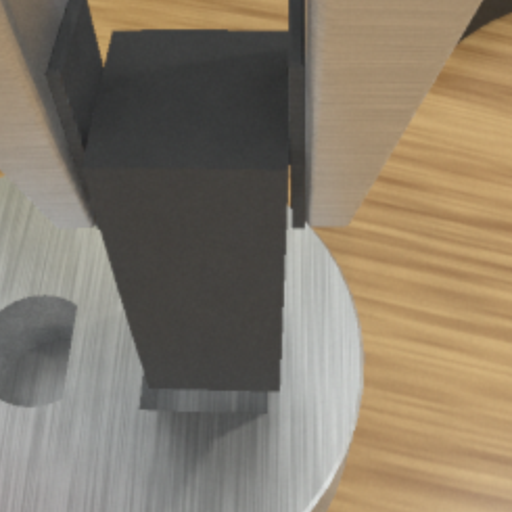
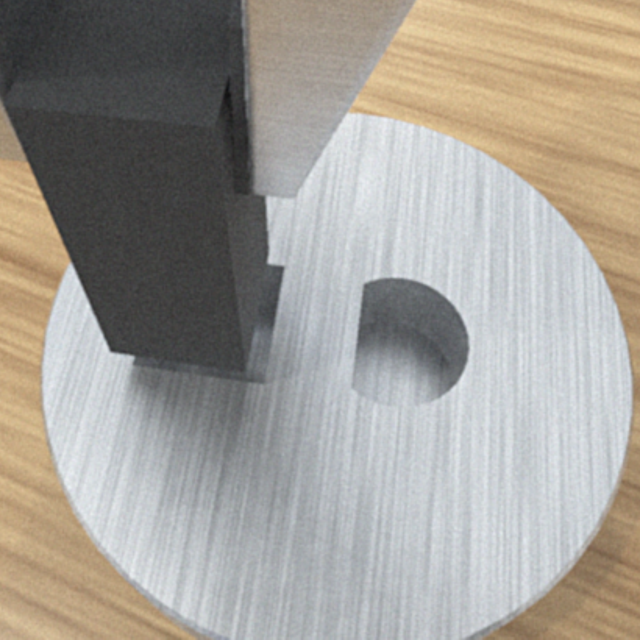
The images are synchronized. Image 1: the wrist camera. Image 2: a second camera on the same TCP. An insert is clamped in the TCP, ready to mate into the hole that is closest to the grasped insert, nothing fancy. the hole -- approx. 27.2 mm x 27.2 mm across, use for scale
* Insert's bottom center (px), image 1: (217, 331)
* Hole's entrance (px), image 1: (206, 355)
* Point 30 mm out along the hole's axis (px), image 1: (196, 280)
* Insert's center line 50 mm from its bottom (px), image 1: (201, 186)
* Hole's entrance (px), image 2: (210, 314)
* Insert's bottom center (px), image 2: (192, 301)
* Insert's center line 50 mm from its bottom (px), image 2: (157, 142)
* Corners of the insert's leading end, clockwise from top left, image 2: (144, 237), (269, 253), (246, 372), (110, 352)
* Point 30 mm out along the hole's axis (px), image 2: (194, 240)
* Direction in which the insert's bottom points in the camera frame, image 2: [0.05, 0.56, 0.82]
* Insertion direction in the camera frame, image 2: [0.06, 0.54, 0.84]
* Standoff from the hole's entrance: 8 mm
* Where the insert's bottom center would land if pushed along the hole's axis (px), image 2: (196, 318)
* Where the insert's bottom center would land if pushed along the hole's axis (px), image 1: (219, 349)
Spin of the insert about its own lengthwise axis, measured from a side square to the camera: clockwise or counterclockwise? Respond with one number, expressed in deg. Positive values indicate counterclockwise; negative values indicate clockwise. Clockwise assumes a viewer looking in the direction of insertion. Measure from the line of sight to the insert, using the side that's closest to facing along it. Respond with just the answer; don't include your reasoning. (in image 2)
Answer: -23
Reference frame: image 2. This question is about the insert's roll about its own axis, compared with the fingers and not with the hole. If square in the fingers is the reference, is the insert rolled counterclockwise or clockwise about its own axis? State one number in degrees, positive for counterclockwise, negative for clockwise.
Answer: 0
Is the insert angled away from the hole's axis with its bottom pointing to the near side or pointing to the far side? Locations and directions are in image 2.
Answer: Near side
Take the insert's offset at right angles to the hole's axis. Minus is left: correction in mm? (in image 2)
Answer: 3 mm
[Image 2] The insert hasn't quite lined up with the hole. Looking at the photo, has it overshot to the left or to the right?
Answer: It has overshot to the left.
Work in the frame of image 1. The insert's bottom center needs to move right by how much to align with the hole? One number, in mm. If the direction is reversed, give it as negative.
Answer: -3
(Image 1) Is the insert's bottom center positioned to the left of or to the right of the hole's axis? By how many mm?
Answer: Right, 3 mm
